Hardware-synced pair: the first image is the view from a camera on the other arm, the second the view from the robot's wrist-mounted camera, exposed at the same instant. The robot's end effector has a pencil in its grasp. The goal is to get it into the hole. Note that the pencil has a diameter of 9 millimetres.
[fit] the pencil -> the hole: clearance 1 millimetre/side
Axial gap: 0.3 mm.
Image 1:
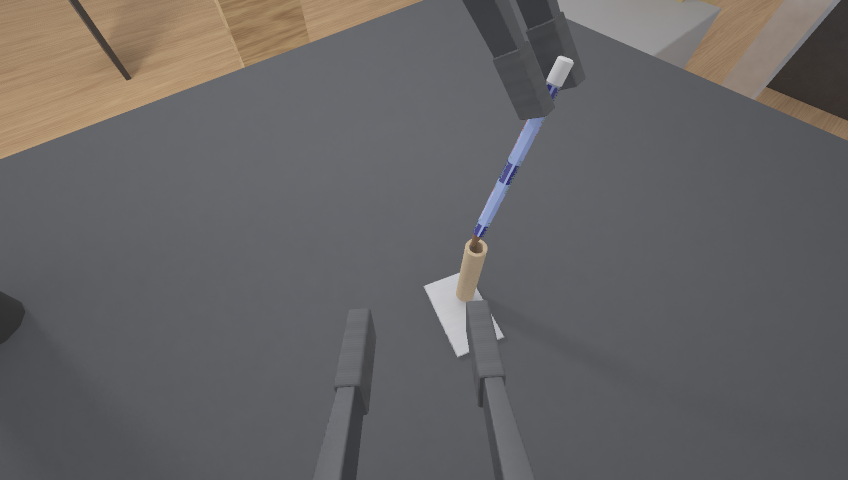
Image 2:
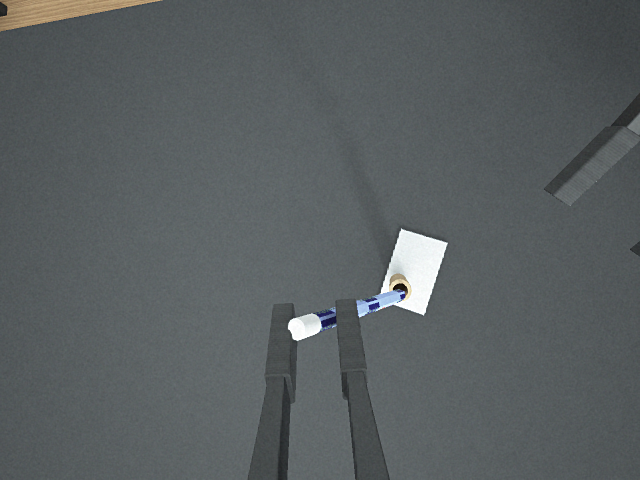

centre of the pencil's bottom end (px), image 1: [470, 249]
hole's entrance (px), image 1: [476, 247]
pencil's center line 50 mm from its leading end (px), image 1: [496, 196]
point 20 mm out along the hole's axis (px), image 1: [480, 231]
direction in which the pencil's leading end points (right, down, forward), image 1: [-0.28, 0.74, 0.62]
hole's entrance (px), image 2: [400, 290]
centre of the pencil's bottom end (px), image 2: [407, 292]
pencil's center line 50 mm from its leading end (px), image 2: [381, 301]
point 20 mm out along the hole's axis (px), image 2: [400, 293]
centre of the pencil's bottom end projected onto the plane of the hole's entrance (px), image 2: [407, 292]
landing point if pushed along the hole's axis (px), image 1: [470, 249]
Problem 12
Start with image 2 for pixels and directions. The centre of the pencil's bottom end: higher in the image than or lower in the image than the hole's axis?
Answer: lower
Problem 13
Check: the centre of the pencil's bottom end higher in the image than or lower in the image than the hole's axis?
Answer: lower
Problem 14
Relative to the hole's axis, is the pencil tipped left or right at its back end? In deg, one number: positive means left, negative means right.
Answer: 21
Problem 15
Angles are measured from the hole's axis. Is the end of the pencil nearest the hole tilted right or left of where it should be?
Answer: right
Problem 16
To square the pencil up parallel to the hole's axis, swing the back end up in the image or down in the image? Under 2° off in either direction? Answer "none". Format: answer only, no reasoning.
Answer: none
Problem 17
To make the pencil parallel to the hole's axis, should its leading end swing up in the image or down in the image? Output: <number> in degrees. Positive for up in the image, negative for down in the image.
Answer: -1
